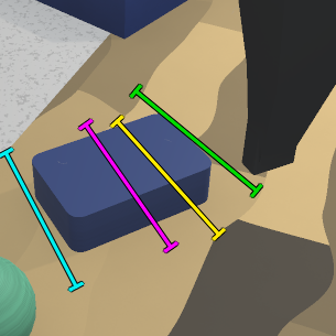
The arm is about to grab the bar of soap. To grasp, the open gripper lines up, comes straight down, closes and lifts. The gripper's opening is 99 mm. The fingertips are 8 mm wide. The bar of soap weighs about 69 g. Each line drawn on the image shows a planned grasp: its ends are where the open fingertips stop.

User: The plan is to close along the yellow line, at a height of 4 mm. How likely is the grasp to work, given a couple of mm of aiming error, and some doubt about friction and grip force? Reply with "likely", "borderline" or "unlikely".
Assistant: likely
